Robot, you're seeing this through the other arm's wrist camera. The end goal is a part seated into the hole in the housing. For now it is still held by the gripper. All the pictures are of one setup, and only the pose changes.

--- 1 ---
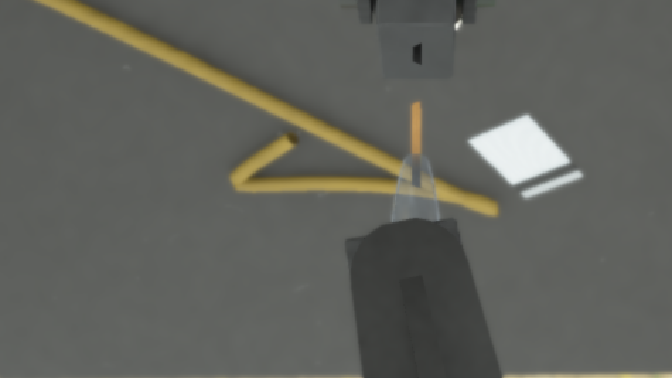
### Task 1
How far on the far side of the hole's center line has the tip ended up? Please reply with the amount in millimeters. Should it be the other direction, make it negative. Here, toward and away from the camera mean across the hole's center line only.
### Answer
0
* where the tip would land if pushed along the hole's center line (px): (416, 54)
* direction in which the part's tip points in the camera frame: [0.00, -0.95, 0.32]

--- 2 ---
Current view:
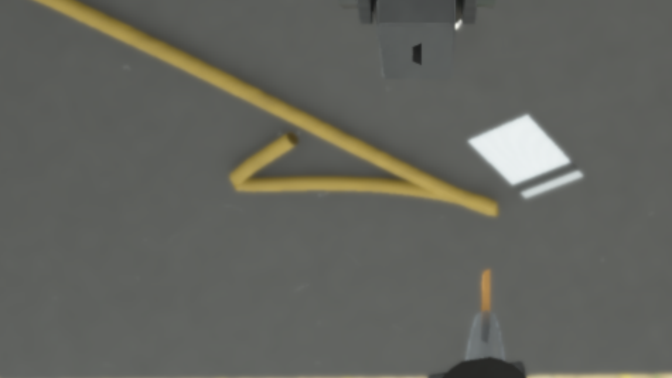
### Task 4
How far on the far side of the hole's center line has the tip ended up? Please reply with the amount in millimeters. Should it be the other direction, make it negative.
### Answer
+33
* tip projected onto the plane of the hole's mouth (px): (482, 137)
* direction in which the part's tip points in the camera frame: [0.05, -0.82, 0.57]

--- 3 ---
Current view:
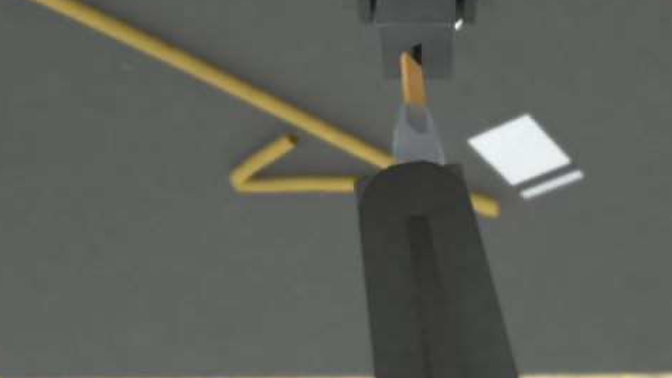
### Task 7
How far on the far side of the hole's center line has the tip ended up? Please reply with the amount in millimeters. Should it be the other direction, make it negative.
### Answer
+1
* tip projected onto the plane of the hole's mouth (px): (409, 58)
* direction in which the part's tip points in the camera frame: [-0.09, -0.95, 0.31]

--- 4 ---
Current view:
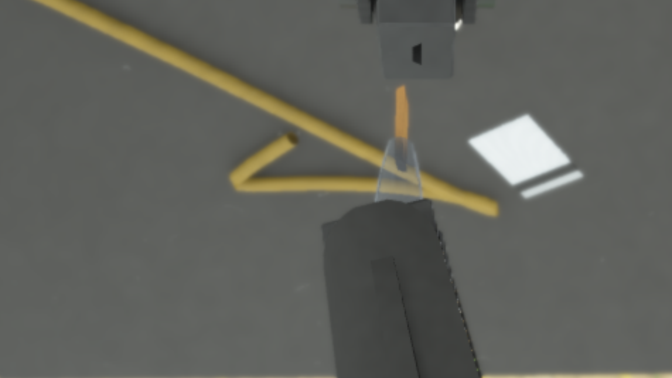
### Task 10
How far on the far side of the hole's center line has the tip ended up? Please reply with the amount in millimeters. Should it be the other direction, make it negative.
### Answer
0
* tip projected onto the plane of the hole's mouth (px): (402, 54)
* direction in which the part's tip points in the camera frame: [0.01, -0.94, 0.34]
